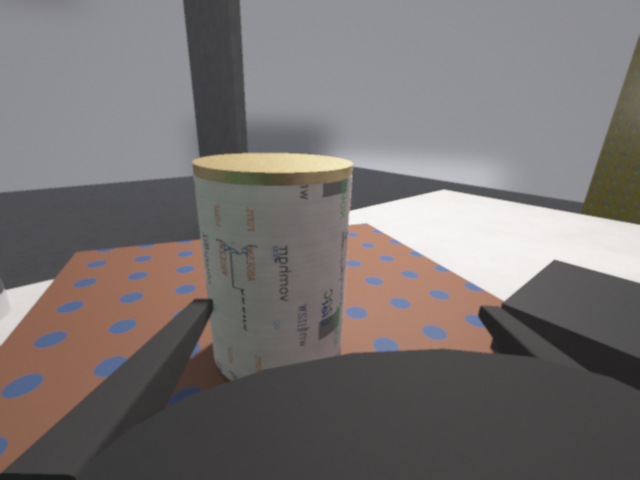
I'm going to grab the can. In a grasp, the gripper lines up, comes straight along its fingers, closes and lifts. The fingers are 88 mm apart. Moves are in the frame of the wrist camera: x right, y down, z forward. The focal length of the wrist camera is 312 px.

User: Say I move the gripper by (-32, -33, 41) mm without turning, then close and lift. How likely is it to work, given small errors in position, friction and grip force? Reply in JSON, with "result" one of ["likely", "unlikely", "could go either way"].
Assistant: {"result": "could go either way"}

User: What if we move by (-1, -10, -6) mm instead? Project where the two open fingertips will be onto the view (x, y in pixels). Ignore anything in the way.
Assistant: (202, 274) and (483, 281)

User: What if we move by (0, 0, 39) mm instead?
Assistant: (242, 286) and (435, 291)
